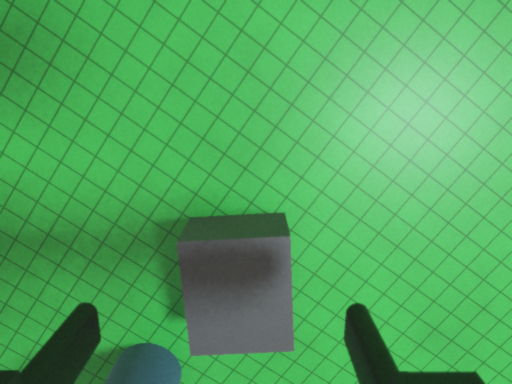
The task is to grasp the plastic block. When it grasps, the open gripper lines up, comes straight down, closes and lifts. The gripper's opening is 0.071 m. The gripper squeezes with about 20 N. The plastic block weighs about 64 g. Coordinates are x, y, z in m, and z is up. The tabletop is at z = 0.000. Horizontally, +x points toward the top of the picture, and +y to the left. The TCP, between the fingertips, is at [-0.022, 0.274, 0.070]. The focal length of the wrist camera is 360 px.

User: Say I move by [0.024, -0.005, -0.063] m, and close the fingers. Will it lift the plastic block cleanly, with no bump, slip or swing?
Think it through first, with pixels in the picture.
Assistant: Open fingertips: [166, 187] and [325, 188]
Their height above the table: 0.007 m
Way in: clear.
Between the pads: nothing. They close 0.006 m to the side of it.
Answer: No

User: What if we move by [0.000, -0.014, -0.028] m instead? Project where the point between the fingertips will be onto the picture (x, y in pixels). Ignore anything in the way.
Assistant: [268, 276]

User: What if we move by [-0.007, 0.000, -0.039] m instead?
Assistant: [231, 277]

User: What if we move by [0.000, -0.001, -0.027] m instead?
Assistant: [232, 278]

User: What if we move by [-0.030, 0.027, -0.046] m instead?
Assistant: [172, 319]
